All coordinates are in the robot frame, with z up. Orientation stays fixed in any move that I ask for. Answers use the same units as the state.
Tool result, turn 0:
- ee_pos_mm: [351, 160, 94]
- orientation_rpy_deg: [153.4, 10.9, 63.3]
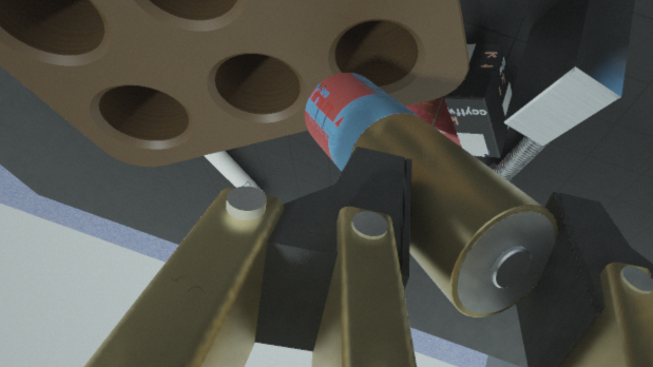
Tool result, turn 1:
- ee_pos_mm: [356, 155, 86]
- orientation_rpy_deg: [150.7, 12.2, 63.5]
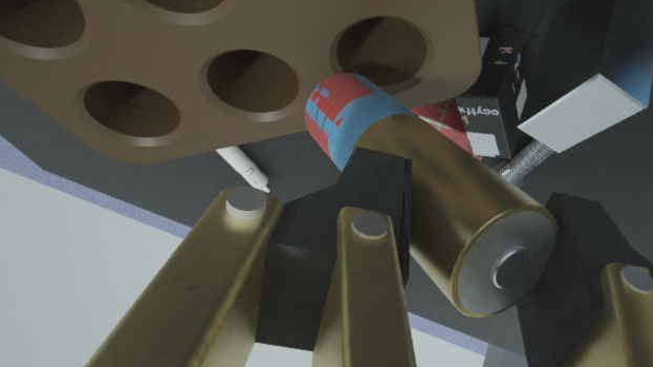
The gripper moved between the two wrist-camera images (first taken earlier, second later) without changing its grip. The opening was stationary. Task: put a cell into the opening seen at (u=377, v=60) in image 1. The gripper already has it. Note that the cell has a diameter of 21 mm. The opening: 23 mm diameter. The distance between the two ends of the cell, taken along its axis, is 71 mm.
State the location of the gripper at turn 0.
[351, 160, 94]
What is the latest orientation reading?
[150.7, 12.2, 63.5]
